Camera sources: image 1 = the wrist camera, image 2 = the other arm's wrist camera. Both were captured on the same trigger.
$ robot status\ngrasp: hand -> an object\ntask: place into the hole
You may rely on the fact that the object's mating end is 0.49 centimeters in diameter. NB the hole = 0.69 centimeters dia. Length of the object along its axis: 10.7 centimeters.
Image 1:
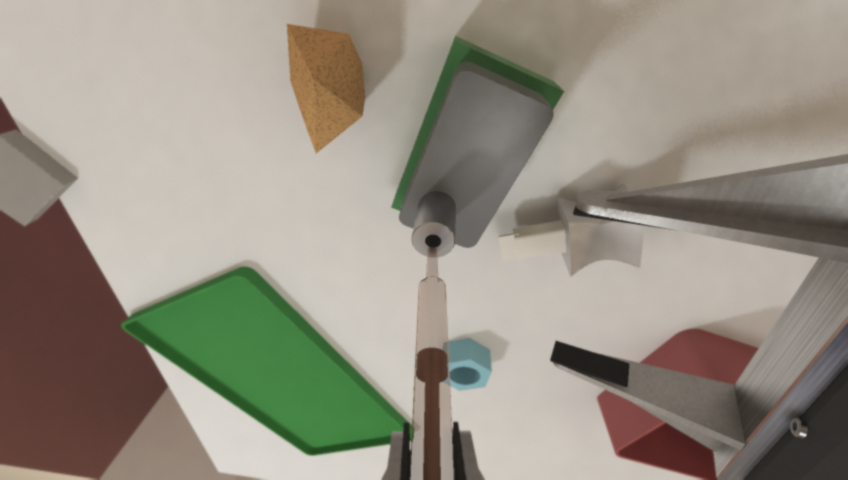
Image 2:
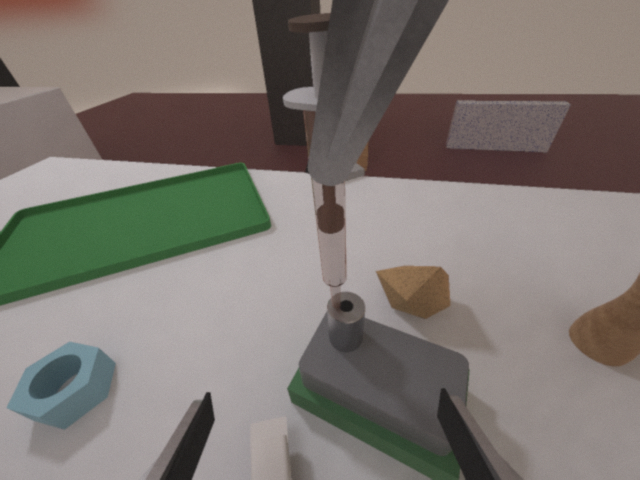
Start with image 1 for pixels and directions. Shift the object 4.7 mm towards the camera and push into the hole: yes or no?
No. Swing the object's rear end 4 degrees left, pivoting on its tip. Then make that move, and push it straight in.

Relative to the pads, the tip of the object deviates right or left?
right
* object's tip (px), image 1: (432, 250)
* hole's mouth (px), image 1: (433, 241)
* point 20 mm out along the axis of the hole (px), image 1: (429, 273)
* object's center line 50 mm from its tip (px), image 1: (432, 355)
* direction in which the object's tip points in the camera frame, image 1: [0.02, -0.60, 0.80]
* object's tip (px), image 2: (336, 304)
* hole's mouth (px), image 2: (346, 306)
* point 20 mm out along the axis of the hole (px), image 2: (346, 277)
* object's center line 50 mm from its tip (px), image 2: (331, 225)
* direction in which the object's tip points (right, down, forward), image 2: [0.08, 0.71, 0.70]
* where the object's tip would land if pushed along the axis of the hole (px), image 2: (336, 305)
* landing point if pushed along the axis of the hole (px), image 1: (432, 250)

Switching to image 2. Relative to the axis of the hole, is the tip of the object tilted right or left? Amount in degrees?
right, 1 degree

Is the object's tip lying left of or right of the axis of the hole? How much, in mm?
left, 4.6 mm

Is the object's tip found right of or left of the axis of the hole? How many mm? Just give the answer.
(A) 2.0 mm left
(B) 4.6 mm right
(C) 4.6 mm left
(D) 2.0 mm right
C

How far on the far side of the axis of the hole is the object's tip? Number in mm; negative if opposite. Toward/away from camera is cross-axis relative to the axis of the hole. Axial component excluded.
+0.5

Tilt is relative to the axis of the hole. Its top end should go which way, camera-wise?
Away from the camera.

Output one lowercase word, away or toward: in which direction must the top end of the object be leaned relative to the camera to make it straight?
away
